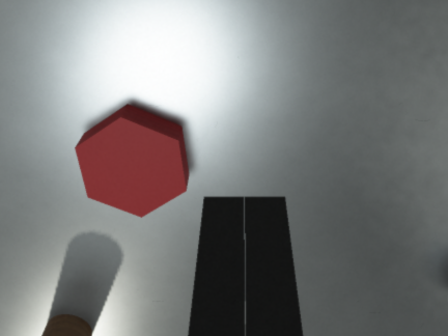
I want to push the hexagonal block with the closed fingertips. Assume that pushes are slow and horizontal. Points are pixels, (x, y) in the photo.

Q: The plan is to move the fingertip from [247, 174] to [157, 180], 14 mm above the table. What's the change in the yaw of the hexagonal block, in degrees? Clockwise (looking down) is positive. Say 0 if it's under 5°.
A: 15

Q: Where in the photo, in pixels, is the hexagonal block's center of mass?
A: [134, 161]

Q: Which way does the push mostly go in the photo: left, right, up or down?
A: left
